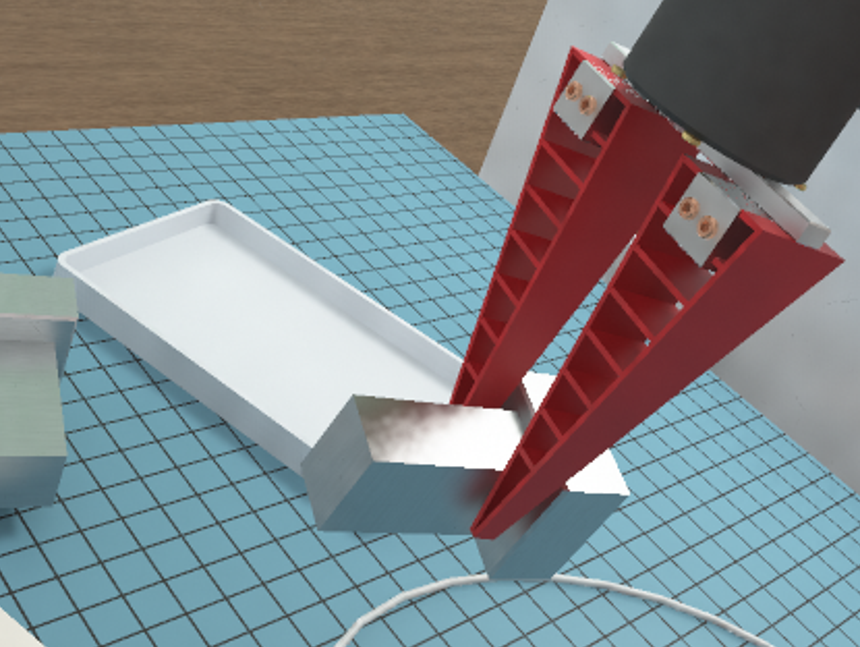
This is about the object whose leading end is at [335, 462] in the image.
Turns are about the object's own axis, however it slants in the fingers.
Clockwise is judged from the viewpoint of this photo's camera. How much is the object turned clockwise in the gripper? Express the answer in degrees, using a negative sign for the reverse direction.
11
